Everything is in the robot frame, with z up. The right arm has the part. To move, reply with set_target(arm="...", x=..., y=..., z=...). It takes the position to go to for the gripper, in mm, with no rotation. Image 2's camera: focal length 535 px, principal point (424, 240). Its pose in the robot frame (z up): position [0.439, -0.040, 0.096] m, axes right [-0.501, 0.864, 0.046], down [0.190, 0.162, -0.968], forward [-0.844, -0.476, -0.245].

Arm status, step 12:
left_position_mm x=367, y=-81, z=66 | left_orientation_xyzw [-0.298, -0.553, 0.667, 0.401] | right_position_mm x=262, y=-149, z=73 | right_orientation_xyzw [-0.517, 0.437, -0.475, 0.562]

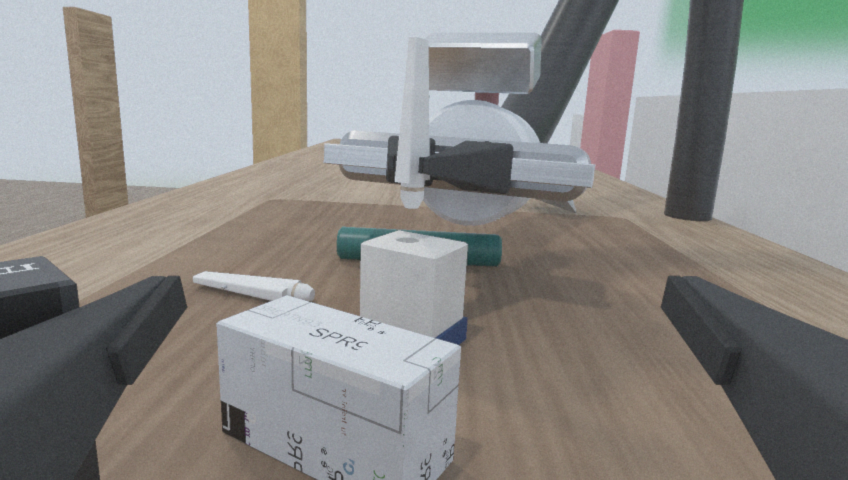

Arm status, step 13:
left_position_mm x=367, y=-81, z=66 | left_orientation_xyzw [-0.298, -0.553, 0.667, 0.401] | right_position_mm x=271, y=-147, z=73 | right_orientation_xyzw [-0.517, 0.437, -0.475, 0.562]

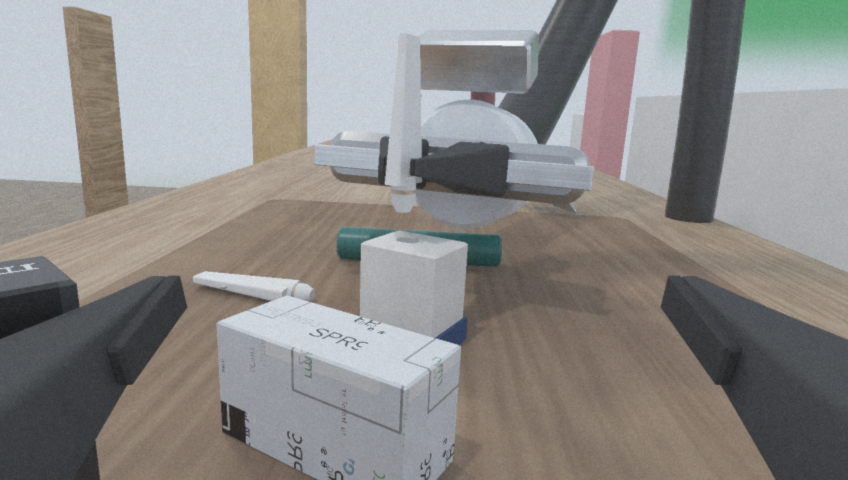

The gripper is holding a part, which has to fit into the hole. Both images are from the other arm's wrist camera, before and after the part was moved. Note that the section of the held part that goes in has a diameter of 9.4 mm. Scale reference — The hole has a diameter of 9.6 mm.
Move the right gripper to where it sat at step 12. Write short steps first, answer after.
Now at x=271, y=-147, z=73
Move by x=-9, y=-2, z=0
x: 271 - 9 = 262
y: -147 - 2 = -149
z: 73 + 0 = 73
Answer: set_target(arm="right", x=262, y=-149, z=73)
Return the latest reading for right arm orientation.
[-0.517, 0.437, -0.475, 0.562]
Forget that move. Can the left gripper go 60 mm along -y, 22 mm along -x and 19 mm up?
set_target(arm="left", x=345, y=-141, z=85)
